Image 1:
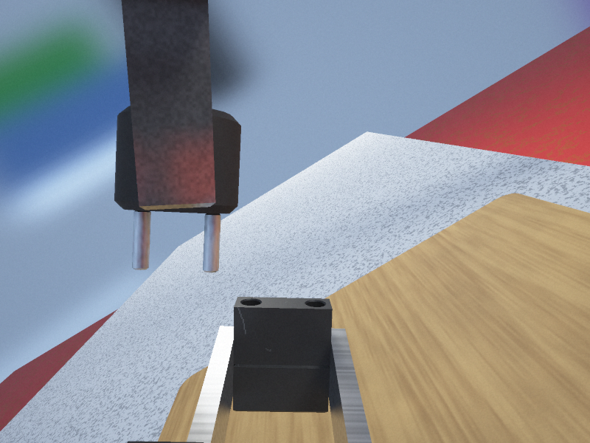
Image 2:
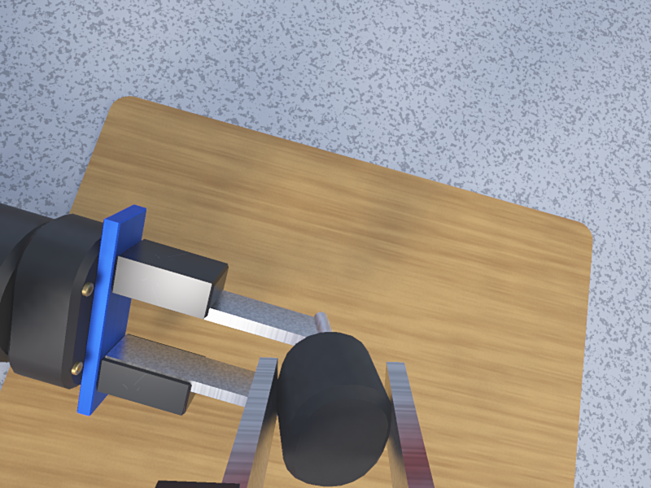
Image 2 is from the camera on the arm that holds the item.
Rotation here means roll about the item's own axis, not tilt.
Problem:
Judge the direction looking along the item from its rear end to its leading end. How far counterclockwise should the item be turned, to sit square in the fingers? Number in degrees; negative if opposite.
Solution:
13.5
